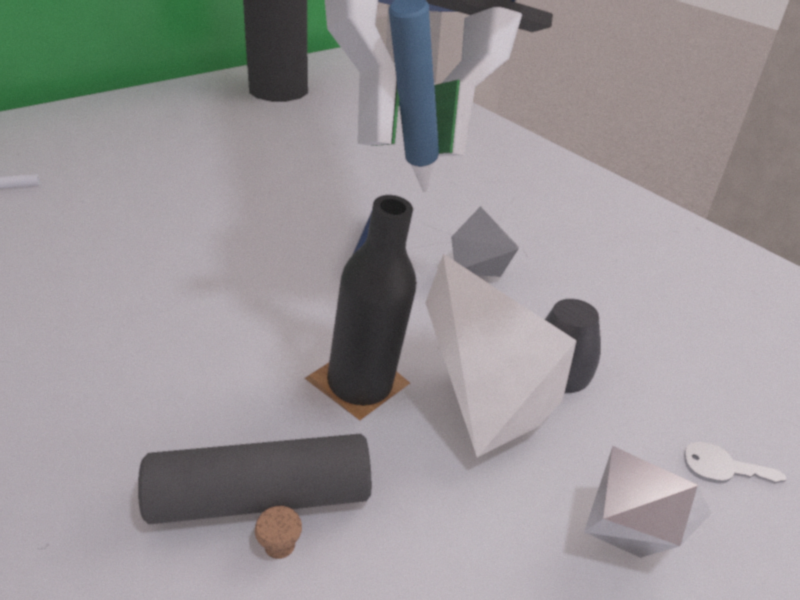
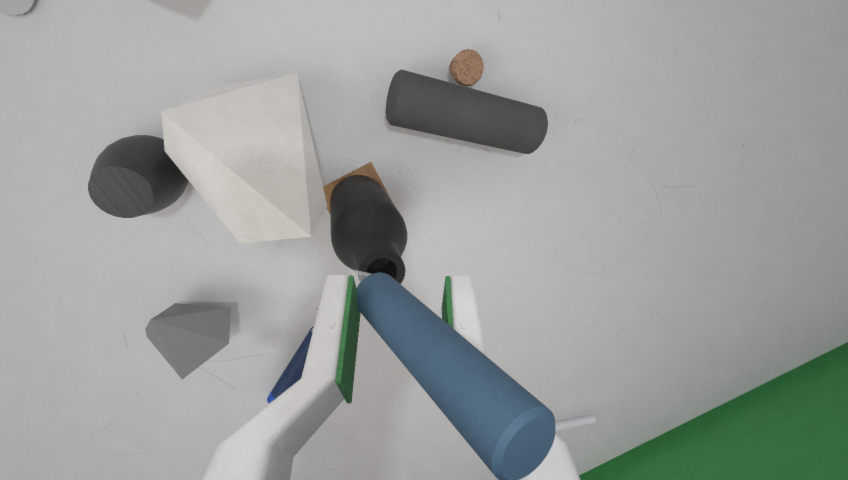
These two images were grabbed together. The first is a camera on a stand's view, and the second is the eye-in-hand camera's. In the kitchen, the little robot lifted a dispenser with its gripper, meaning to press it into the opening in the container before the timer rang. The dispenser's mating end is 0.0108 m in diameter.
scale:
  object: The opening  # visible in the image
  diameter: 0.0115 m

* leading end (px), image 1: [425, 190]
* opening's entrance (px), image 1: [393, 206]
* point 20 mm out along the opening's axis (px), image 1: [400, 167]
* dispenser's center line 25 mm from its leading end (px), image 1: [420, 141]
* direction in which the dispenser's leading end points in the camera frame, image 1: [0.10, 0.64, 0.76]
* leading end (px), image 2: [355, 273]
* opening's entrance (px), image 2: [381, 272]
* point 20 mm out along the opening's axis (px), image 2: [390, 296]
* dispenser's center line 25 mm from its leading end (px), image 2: [385, 303]
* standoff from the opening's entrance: 11.7 mm
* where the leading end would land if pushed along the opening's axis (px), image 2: [352, 260]
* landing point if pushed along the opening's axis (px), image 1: [420, 212]
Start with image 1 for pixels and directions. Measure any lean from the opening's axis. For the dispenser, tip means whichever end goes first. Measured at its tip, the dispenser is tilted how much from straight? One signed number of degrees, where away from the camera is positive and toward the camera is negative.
+8.2°
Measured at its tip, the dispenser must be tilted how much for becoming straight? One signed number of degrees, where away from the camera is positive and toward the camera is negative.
-8.2°
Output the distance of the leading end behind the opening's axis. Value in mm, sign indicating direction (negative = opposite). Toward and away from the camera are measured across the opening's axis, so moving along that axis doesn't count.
-0.2
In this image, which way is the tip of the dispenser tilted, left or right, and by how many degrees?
Right, 13.7 degrees
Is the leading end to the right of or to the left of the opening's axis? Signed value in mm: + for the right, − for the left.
11.9
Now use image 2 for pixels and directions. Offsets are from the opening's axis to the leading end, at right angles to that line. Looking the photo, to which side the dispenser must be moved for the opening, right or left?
Right
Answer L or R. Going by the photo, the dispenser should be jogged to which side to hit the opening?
R
